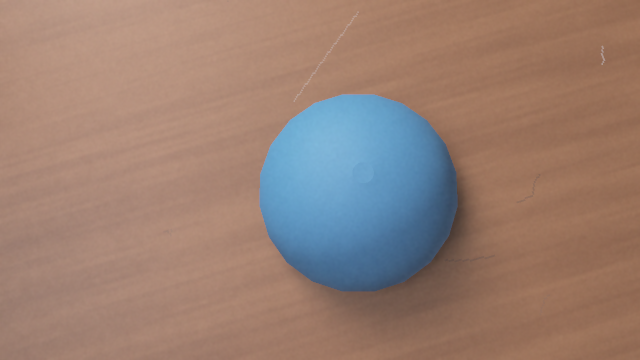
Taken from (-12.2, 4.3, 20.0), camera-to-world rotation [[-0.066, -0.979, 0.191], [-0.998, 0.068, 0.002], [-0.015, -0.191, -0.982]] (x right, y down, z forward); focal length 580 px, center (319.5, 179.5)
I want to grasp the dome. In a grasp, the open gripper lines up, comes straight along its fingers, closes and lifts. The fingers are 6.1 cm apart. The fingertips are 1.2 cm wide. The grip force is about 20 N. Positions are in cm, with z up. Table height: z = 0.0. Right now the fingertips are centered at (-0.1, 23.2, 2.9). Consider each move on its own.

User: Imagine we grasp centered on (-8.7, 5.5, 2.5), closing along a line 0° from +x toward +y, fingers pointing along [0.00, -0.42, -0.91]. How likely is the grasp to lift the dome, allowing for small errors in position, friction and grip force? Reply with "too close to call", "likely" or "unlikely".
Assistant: unlikely

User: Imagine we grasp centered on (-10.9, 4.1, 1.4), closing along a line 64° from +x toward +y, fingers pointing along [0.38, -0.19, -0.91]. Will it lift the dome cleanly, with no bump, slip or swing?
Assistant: No
